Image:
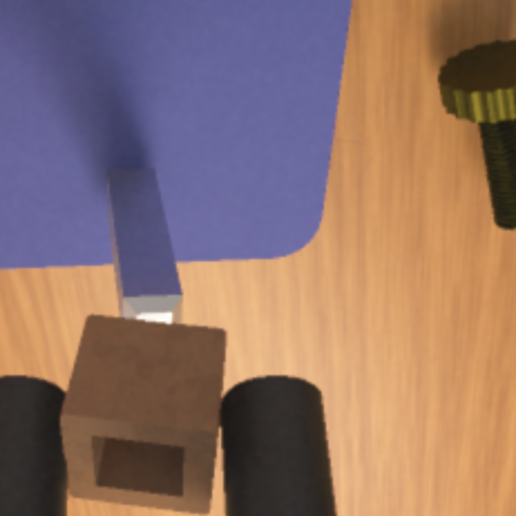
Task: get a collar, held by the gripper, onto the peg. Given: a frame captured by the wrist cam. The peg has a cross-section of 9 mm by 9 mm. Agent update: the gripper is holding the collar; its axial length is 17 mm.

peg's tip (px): [153, 327]
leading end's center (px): [156, 364]
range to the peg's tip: 13.8 cm
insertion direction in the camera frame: [-0.10, -0.52, 0.85]
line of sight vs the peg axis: 38.3°
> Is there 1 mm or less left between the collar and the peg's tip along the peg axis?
no
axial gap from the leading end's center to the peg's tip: 11 mm
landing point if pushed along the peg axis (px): [148, 318]
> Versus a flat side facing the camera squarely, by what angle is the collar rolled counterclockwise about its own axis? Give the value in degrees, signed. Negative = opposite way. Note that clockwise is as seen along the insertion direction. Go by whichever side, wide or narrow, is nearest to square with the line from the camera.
6.5
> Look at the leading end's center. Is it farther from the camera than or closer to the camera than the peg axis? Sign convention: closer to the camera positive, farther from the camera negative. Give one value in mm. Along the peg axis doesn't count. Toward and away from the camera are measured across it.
2
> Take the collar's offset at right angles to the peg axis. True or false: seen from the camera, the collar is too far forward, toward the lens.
True
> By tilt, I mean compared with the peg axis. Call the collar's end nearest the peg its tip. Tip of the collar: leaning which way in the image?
Right
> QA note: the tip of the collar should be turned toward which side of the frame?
Left
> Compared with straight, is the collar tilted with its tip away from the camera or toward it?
It's tilted with its tip toward the camera.
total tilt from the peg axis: 18.1°
